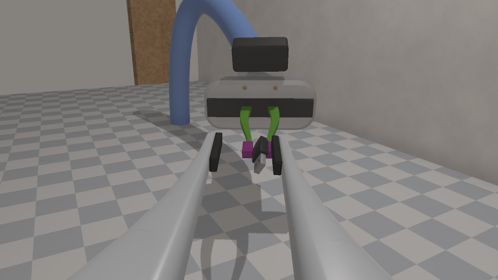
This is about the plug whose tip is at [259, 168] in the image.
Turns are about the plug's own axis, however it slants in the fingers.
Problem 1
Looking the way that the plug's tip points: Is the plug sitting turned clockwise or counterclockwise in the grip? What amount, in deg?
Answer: counterclockwise, 27 degrees

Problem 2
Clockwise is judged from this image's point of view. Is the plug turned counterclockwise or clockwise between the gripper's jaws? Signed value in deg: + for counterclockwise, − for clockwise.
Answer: -27
